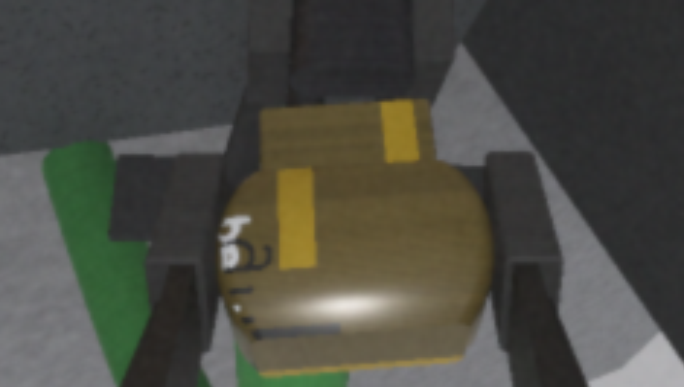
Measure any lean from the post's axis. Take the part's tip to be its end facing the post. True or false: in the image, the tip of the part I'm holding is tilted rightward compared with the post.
False
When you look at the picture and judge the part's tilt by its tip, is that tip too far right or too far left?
The tip is too far left.
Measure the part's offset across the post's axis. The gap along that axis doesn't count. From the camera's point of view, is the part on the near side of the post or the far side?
The far side.
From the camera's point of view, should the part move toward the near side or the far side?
Toward the near side.
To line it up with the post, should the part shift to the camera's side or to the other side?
the camera's side
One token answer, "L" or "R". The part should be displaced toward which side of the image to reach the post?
R
